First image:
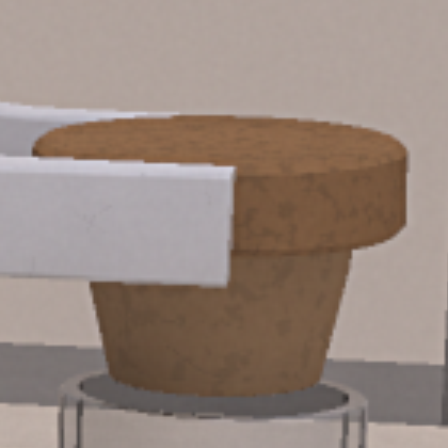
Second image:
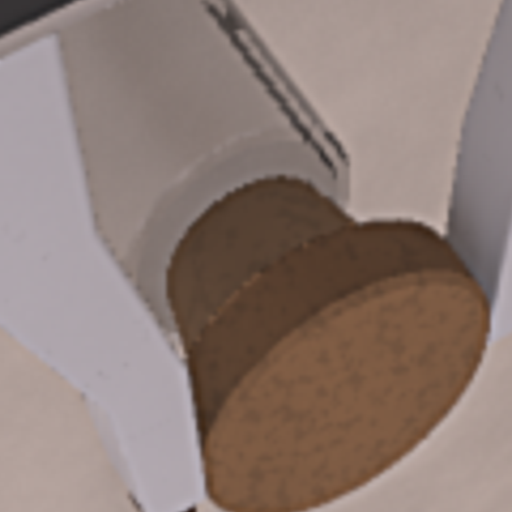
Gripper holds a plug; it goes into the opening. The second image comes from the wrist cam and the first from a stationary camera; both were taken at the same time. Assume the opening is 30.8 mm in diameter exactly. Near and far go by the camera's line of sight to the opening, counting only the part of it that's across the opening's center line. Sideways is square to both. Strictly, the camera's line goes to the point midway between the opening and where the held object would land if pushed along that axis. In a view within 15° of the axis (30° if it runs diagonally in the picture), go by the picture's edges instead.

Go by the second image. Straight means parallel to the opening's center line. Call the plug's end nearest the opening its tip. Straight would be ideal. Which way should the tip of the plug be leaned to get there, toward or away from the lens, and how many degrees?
Toward the lens, 2°

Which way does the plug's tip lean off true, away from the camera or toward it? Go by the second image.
Away

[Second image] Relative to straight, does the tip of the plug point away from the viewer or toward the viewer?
away
